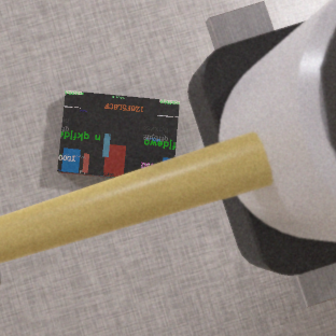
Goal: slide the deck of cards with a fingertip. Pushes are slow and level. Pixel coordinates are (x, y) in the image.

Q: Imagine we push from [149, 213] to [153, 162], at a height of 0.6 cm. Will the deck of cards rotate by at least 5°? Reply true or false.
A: true
